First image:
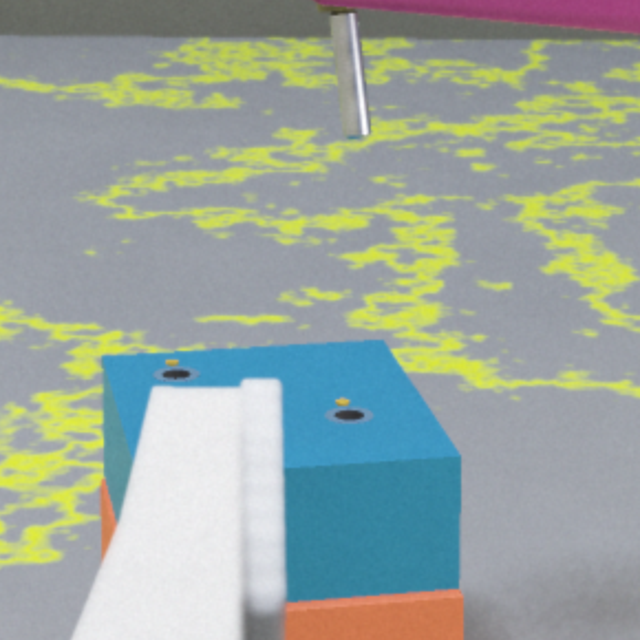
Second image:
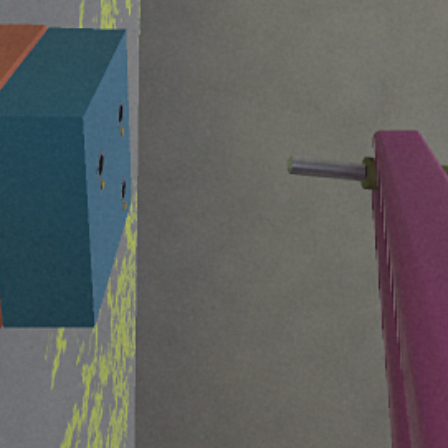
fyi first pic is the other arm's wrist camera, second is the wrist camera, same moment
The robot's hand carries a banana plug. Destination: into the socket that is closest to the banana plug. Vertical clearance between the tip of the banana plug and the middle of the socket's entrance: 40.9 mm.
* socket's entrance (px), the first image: (349, 415)
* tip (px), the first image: (357, 138)
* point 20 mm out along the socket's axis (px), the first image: (350, 280)
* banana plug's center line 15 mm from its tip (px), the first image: (345, 31)
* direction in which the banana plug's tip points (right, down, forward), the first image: [0.11, 0.99, 0.06]
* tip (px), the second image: (287, 164)
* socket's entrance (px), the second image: (100, 164)
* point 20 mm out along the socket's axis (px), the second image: (192, 166)
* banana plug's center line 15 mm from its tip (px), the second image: (352, 171)
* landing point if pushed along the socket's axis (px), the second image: (99, 162)
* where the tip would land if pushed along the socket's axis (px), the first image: (355, 417)
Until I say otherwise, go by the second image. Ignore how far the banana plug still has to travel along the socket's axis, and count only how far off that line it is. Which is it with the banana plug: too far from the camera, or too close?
Too close to the camera, 1.3 mm.
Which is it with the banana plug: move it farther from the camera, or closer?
Move it farther from the camera, 1.3 mm.
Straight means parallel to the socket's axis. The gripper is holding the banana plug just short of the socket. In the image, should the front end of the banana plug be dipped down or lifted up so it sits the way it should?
down
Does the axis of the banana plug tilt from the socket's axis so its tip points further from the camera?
no
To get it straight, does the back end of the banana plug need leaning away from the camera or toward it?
Toward the camera
